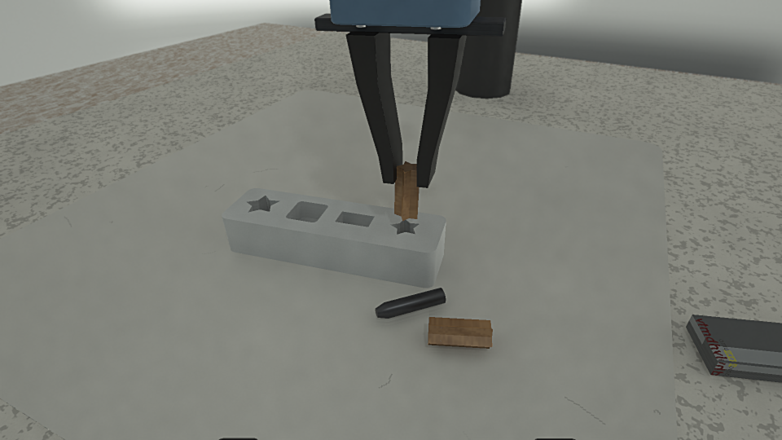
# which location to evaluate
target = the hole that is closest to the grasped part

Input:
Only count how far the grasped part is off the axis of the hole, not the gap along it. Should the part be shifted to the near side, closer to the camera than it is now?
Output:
No
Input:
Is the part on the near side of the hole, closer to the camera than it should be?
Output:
Yes
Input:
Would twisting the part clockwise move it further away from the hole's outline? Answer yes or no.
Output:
No
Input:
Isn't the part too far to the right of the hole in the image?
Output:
Yes
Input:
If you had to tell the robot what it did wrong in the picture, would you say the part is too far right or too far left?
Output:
I'd say it's too far right.
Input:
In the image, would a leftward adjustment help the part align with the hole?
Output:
Yes
